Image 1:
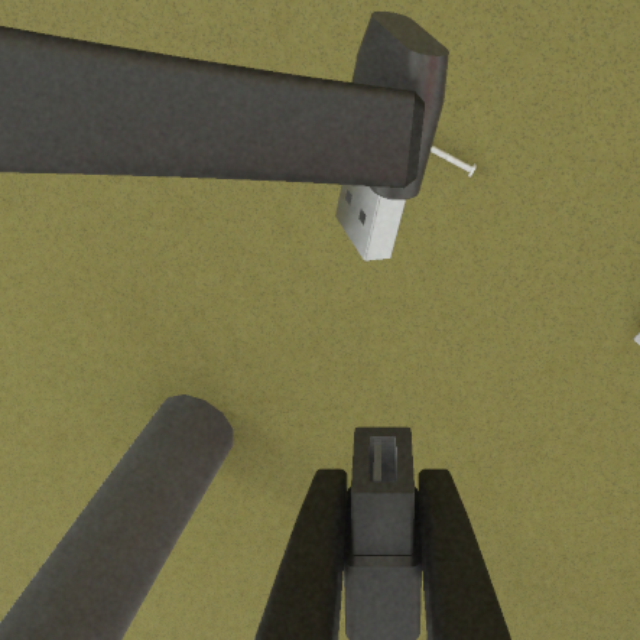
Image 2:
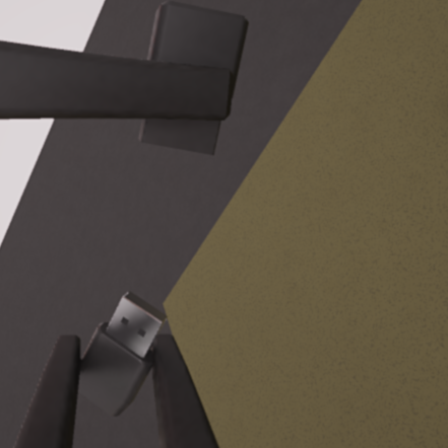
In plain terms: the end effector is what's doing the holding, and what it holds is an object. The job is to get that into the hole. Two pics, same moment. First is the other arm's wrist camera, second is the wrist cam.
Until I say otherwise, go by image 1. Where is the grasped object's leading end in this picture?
(361, 237)

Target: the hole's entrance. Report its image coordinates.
(382, 458)

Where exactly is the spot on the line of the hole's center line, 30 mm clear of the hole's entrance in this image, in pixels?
(382, 303)

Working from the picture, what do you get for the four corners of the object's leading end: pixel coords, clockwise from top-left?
(334, 216), (360, 214), (391, 259), (364, 262)

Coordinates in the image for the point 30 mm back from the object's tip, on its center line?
(405, 49)

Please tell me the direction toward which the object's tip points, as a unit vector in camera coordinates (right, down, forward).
[-0.20, 0.81, 0.56]

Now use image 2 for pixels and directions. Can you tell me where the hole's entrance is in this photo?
(175, 146)

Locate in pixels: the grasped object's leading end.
(145, 306)

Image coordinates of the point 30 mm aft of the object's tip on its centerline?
(101, 390)

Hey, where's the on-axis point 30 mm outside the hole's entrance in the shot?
(152, 260)

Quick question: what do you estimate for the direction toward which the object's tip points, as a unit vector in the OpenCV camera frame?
[0.39, -0.86, -0.34]

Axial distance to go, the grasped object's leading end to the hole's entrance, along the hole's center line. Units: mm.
41.2 mm

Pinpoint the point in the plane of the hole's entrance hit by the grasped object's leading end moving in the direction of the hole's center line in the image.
(177, 148)

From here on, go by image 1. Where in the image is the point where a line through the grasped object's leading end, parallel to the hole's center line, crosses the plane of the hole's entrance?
(364, 457)

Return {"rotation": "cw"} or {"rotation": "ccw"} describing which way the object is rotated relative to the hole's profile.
{"rotation": "ccw"}

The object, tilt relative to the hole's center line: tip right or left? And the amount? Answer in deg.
Left, 12 degrees

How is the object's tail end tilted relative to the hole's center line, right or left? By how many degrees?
Right, 12 degrees

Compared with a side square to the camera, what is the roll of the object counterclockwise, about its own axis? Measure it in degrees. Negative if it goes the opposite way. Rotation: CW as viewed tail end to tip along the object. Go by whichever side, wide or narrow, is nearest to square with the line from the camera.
+30

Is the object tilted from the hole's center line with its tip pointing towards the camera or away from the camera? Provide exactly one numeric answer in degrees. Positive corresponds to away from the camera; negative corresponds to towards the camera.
+13

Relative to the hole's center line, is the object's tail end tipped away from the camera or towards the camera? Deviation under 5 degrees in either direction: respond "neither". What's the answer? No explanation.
Towards

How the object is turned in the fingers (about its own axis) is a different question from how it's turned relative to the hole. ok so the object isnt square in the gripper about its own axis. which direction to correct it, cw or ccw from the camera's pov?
cw

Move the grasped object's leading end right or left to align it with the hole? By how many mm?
Right, 3.2 mm

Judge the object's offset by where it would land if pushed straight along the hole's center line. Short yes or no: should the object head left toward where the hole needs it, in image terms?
No

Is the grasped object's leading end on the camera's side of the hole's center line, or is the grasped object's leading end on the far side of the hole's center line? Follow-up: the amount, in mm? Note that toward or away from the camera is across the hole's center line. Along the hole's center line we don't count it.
Far side, 0.2 mm
